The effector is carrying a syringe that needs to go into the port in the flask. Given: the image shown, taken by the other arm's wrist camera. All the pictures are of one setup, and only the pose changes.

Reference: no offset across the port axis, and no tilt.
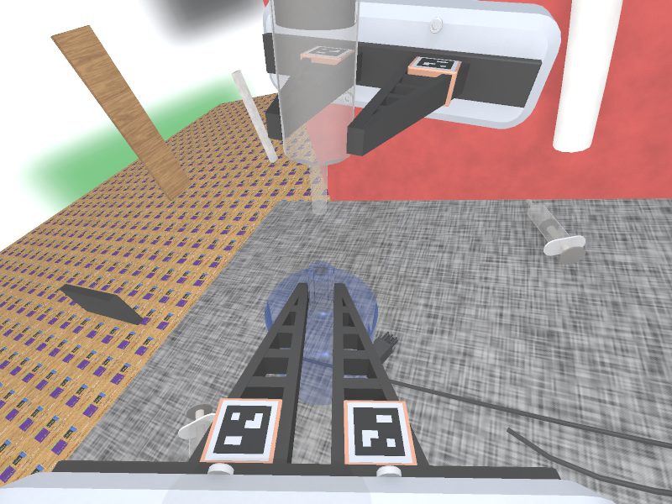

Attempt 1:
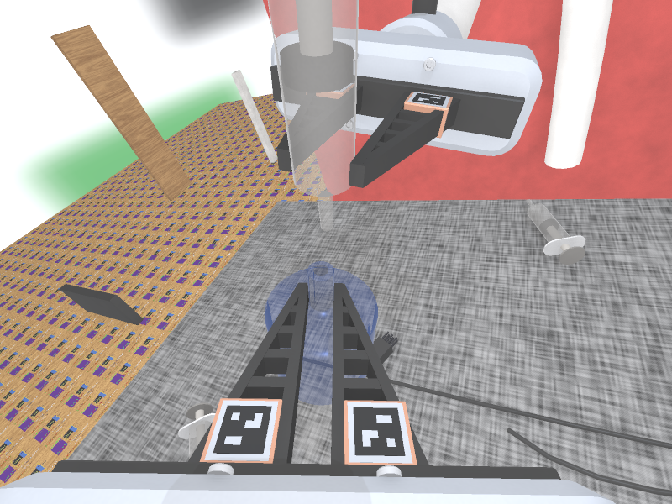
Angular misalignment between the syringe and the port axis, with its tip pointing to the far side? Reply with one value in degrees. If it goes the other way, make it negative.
+5

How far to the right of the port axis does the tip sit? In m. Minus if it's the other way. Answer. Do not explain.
+0.0026

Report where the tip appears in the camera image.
(327,227)

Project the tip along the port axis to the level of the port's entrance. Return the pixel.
(327,259)

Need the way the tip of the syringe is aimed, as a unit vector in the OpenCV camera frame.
[0.02, 0.67, 0.74]

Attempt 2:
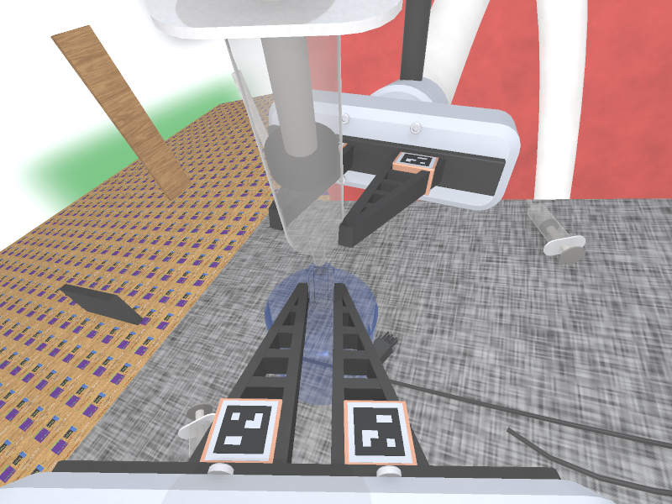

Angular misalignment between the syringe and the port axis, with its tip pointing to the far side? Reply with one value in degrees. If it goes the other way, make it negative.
+17

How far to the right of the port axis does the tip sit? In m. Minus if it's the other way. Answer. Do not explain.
-0.0003

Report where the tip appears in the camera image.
(319,261)

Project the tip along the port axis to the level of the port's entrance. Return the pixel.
(320,267)

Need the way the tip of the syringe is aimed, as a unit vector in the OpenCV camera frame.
[0.03, 0.50, 0.87]

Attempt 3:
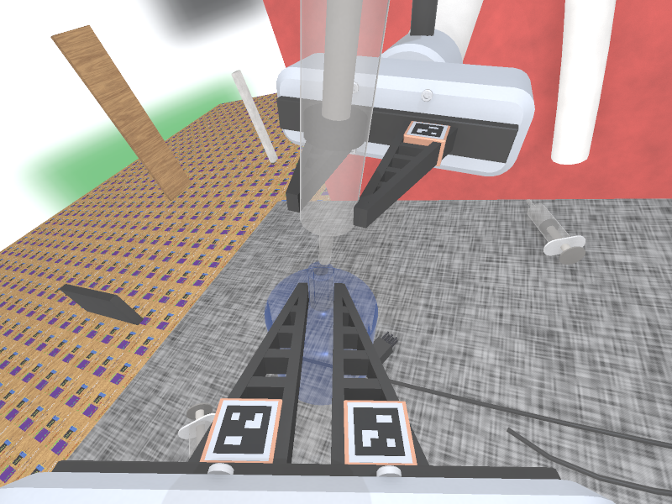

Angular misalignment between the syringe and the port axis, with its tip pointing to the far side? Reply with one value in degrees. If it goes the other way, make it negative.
+1

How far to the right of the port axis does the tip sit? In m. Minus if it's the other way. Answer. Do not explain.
+0.0015

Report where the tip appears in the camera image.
(324,261)

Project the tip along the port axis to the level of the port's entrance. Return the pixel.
(324,264)

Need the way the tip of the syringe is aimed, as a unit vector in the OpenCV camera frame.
[-0.08, 0.71, 0.70]

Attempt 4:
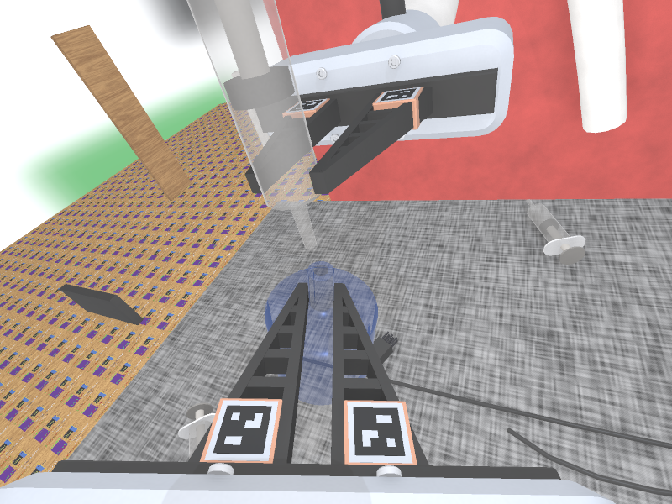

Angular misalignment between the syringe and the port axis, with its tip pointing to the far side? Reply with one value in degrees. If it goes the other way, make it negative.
-6

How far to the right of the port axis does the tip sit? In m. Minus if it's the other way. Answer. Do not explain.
-0.0034

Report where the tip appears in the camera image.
(310,245)

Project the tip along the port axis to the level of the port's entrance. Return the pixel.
(311,267)

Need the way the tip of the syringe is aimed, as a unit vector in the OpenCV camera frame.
[0.20, 0.77, 0.61]

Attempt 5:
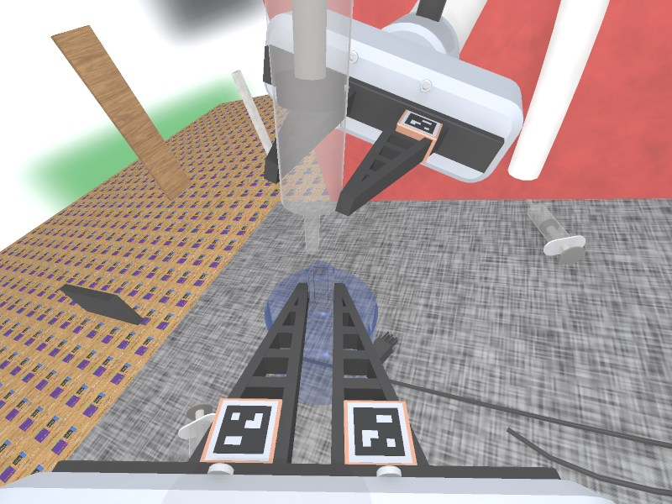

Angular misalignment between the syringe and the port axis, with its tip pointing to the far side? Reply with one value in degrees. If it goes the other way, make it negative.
-3

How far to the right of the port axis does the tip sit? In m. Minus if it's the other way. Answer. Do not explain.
-0.0029

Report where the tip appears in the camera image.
(312,250)

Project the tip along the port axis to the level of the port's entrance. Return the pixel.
(313,271)

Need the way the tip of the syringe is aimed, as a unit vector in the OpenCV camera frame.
[-0.04, 0.76, 0.65]

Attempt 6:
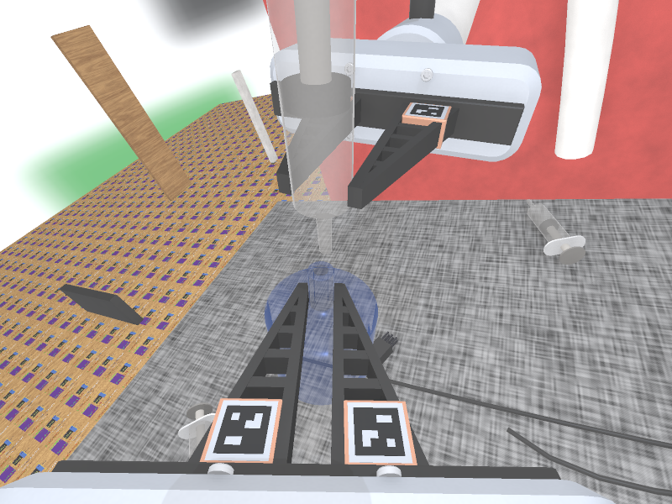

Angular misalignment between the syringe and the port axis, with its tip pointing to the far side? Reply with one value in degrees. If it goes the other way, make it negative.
-1

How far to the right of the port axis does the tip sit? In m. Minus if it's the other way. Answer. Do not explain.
+0.0019

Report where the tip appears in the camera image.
(325,250)

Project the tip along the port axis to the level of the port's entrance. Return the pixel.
(325,269)

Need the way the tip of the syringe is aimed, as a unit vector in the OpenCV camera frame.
[0.02, 0.74, 0.67]

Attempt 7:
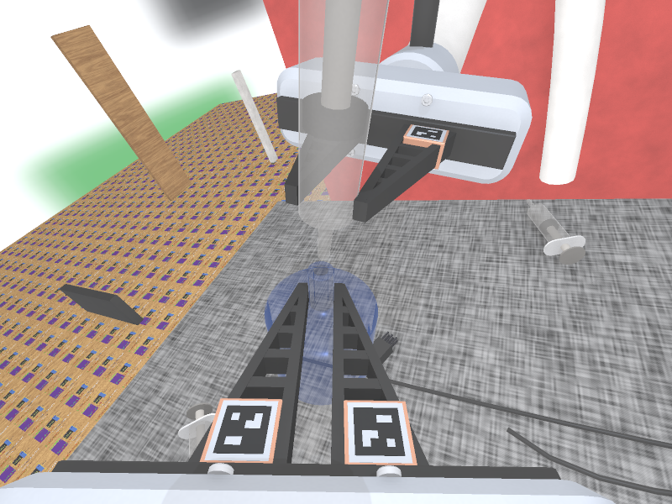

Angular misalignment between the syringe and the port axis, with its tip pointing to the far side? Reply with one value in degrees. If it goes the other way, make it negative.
+2

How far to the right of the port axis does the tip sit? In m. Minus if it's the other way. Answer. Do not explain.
+0.0012

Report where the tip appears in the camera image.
(323,255)

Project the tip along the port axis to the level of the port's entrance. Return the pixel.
(323,264)

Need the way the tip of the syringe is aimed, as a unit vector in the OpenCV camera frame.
[-0.08, 0.71, 0.70]
